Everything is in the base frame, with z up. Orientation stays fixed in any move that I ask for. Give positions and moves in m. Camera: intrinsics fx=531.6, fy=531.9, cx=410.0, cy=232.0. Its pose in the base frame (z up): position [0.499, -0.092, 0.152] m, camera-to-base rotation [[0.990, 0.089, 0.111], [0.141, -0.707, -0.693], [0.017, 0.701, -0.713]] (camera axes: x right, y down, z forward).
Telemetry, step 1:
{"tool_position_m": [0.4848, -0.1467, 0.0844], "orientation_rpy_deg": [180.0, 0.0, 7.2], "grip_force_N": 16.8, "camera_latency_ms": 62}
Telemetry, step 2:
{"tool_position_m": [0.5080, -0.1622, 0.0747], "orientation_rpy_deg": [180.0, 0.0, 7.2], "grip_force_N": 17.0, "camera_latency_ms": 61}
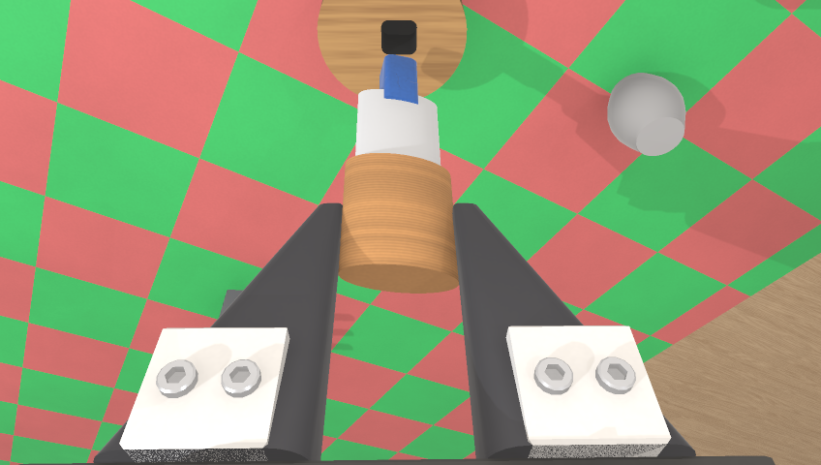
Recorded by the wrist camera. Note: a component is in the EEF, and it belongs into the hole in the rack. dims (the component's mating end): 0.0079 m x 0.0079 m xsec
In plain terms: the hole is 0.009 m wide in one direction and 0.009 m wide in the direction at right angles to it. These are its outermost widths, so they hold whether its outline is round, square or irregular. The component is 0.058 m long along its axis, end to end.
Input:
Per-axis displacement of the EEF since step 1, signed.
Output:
[0.0232, -0.0155, -0.0097]

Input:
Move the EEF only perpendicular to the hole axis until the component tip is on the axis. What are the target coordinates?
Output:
[0.5080, -0.1598, 0.0747]
